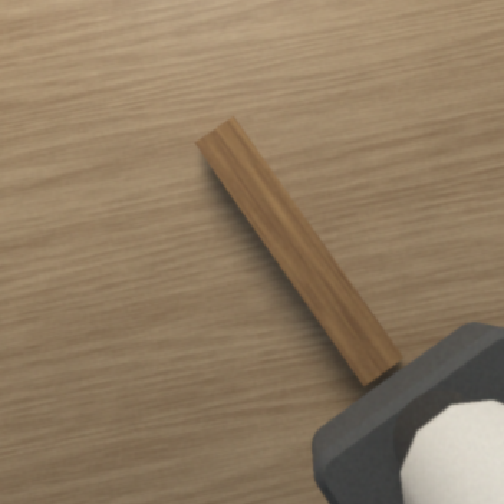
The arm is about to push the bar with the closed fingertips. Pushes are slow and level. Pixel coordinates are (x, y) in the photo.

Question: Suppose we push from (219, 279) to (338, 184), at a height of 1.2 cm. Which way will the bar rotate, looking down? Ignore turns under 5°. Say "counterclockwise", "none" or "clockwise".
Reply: clockwise
